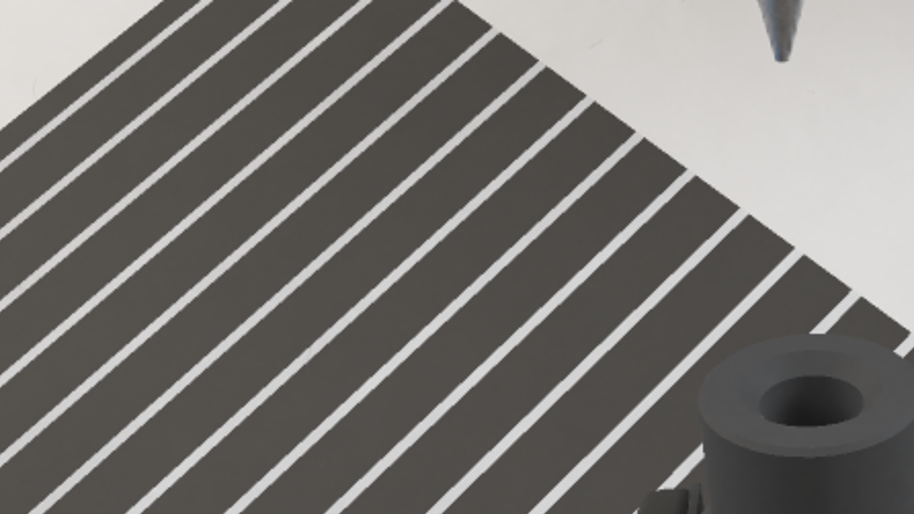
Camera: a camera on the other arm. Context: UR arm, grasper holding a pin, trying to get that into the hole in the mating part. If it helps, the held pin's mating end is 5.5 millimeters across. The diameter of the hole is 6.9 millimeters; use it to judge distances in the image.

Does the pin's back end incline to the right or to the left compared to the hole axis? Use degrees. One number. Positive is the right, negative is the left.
2

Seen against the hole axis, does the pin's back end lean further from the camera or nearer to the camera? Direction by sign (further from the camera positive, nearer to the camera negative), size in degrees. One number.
4

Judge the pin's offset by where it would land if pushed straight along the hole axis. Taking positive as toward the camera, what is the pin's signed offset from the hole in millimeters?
-5.2 mm

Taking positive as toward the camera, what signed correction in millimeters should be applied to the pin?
+5.2 mm
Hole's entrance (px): (810, 386)
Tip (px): (782, 60)
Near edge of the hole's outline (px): (812, 415)
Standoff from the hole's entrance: 1.91 cm
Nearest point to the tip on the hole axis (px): (798, 89)
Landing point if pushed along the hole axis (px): (796, 346)
